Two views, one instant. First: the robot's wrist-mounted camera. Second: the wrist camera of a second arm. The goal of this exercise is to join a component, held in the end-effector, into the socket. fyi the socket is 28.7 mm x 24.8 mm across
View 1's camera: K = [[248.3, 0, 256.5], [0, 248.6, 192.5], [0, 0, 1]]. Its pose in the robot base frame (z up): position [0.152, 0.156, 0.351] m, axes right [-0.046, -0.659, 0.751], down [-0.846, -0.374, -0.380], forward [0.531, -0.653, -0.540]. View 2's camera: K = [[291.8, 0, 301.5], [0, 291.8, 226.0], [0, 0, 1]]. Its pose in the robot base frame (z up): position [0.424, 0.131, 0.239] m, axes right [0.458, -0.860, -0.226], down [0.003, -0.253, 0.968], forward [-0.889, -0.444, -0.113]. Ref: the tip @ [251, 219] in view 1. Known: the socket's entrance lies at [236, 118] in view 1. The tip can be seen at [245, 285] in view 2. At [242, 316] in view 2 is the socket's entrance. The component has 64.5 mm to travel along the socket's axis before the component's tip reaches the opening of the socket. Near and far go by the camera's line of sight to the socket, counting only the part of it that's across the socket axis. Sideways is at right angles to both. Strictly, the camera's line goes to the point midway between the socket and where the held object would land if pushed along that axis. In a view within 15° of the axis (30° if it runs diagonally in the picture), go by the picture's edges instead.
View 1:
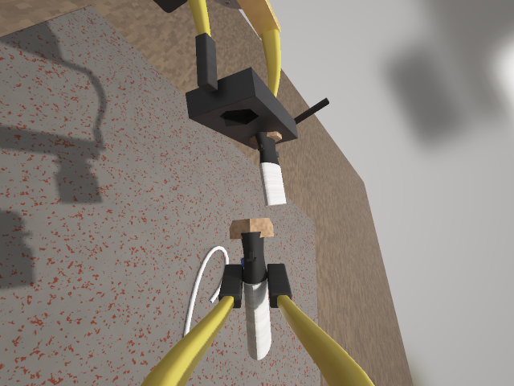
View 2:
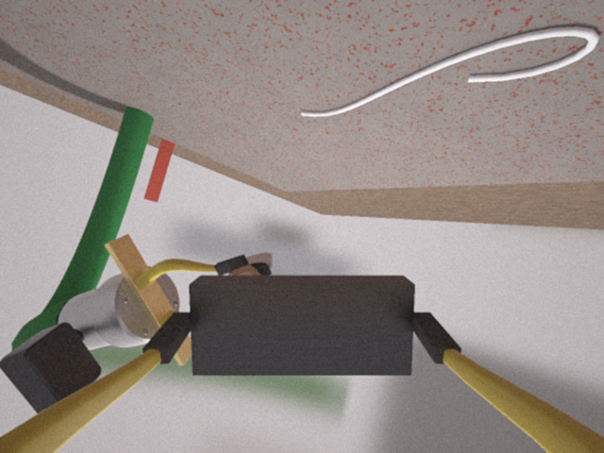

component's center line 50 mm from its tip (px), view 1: [257, 312]
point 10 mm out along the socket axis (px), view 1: [239, 133]
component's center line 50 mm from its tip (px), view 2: [251, 266]
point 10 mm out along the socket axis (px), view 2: [245, 309]
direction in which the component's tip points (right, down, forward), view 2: [0.09, 0.16, -0.98]
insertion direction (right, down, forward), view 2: [0.00, 0.11, -0.99]
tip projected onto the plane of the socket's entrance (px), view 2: [221, 324]
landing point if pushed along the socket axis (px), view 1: [235, 111]

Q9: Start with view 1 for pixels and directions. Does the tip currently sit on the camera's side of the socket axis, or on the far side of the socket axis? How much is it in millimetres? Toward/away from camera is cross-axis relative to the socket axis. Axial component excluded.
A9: camera's side, 11 mm

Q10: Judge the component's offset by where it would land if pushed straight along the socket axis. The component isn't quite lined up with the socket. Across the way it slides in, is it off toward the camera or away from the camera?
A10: toward

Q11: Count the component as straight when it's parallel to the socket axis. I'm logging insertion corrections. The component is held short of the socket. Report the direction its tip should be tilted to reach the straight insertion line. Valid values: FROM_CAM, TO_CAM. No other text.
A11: TO_CAM

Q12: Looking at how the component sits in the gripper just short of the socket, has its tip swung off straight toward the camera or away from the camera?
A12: Its tip has swung 4° away from the camera.

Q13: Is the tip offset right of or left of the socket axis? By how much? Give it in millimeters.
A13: 0 mm

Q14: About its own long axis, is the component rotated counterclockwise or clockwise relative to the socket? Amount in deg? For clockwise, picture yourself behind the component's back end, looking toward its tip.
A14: clockwise, 19°

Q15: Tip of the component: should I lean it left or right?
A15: Left.

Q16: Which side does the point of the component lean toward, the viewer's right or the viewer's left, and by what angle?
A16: The viewer's right, 5°

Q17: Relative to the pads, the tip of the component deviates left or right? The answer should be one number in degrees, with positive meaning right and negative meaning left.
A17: -3

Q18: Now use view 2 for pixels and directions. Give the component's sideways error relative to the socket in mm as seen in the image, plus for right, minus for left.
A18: -7 mm

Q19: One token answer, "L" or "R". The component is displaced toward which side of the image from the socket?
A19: L

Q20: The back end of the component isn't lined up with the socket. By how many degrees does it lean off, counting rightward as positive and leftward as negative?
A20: -6°

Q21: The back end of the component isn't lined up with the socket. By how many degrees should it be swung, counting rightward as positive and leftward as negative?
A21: +6°

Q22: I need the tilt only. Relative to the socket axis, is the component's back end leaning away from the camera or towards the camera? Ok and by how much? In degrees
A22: 0°
